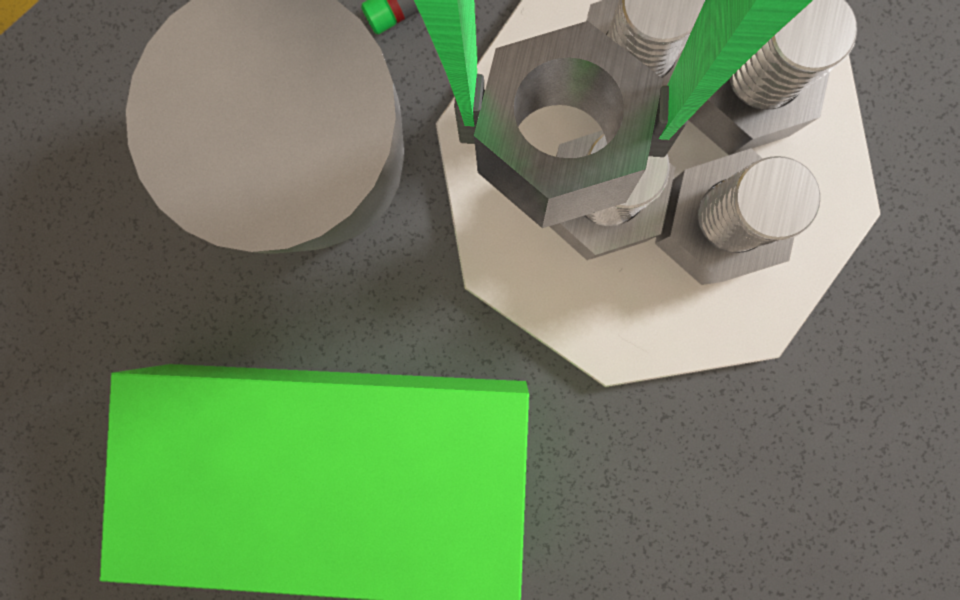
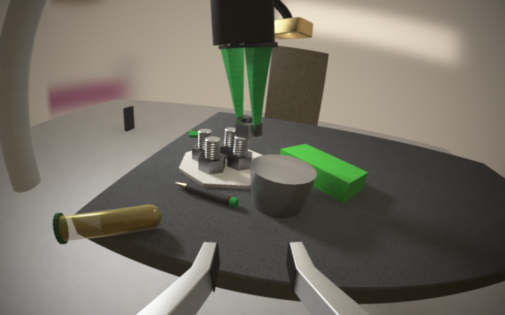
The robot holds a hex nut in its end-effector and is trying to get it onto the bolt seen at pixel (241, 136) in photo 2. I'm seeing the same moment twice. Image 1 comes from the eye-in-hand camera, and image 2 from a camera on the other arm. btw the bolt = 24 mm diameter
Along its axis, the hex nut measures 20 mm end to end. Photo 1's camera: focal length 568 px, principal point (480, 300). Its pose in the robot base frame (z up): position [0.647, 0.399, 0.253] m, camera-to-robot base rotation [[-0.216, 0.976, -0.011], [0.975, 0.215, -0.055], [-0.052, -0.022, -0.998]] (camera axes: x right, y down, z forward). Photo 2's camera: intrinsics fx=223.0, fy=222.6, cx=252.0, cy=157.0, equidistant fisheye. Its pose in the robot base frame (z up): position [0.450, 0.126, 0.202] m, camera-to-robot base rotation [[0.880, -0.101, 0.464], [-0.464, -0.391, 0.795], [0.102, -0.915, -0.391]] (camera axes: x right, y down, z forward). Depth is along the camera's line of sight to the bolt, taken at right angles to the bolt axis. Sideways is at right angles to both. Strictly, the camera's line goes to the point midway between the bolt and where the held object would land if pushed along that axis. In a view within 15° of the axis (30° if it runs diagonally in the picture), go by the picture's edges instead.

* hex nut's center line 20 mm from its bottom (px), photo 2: (249, 120)
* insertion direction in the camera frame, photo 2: [-0.10, 0.91, 0.39]
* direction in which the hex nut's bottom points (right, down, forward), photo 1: [0.04, 0.19, 0.98]
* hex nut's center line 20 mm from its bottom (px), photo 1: (568, 107)
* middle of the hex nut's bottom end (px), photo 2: (249, 133)
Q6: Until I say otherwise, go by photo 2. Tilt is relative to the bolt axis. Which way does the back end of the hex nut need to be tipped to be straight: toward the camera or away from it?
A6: The back end needs to be tipped away from the camera.
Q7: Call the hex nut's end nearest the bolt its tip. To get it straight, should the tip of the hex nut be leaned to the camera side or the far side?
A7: Lean it 6° to the camera side.
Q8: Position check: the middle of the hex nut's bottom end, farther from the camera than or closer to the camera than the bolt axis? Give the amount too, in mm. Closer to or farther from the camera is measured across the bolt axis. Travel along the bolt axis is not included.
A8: closer, 16 mm
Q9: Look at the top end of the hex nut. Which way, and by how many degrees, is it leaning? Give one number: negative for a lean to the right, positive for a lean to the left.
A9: +8°
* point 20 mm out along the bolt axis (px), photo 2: (242, 124)
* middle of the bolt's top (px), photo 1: (628, 166)
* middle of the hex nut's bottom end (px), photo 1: (559, 148)
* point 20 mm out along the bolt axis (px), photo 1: (645, 145)
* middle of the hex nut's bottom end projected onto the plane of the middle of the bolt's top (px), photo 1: (555, 160)
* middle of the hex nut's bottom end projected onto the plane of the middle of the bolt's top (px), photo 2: (248, 140)
